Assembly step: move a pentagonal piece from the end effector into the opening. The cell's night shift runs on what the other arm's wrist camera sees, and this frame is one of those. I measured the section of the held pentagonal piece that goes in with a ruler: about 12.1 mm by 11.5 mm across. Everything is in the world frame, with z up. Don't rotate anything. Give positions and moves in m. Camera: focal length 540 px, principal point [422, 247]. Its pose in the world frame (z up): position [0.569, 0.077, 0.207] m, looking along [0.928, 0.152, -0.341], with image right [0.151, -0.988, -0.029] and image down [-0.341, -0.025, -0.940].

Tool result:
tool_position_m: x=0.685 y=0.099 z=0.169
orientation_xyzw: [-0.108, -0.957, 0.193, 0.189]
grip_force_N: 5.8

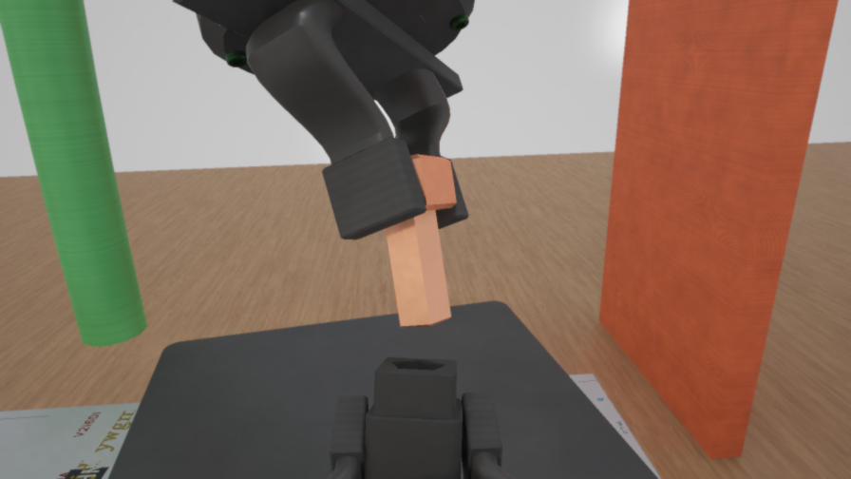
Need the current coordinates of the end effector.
x=0.685 y=0.099 z=0.169

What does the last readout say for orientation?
[-0.108, -0.957, 0.193, 0.189]

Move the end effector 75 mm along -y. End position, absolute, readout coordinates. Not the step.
x=0.685 y=0.024 z=0.169
